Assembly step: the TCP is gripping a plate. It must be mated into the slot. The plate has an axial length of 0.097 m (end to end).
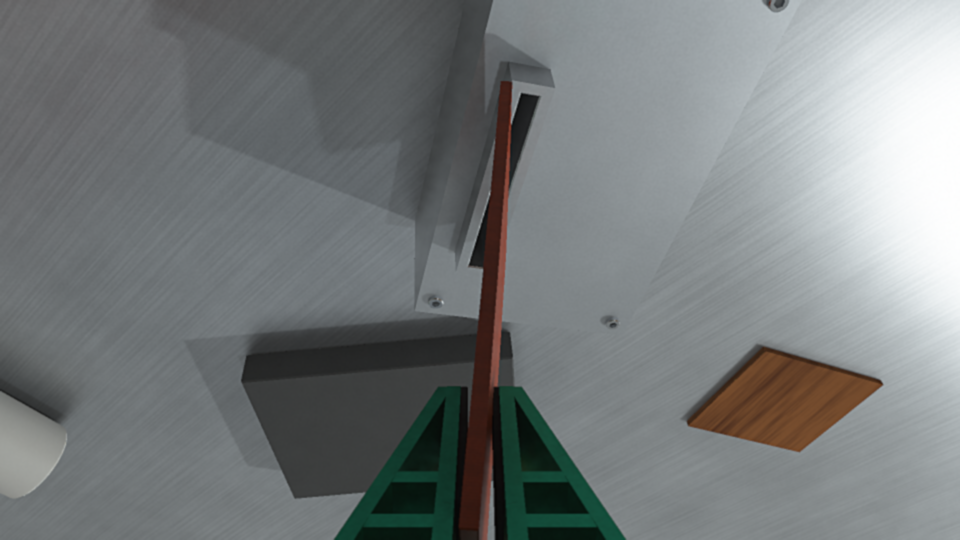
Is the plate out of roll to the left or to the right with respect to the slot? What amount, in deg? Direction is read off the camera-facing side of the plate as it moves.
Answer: left, 13 degrees

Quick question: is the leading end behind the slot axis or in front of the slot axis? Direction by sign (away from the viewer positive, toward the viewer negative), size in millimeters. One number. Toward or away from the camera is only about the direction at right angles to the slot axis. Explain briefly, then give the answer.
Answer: Leading end at (503, 177), slot at (500, 189)
Gap along the axis ≈ 9.4 mm
Pushed straight in, it lands at (500, 154)
Its miss has a component of 34.6 px toward the viewer
Scale that way ≈ 3.28 px/mm
Offset = 34.6 / 3.28 = 10.5 mm
So: -10.5

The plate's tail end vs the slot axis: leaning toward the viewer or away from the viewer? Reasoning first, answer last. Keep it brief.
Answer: If it were straight, the plate would be seen about 37° from end-on
It's seen about 40° from end-on
Its tail end leans 40 - 37 = 3° away from the viewer, so its leading end points toward the viewer
So: away

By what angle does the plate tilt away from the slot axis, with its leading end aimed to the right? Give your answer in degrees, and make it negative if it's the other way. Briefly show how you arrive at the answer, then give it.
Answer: Leading end at (503, 177)
50 mm back along its center line: (490, 350)
If it were straight, that would be at (526, 339)
The difference has a component of 36.9 px to the left
At about 5.35 px/mm, that's 36.9 / 5.35 = 6.9 mm
Its tail end leans asin(6.9 / 50) = 8° that way, so its leading end points to the right
So: 8
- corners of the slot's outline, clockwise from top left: (520, 93), (539, 97), (484, 268), (468, 266)
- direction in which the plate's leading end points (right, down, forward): [0.07, -0.73, 0.68]
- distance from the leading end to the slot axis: 10.6 mm
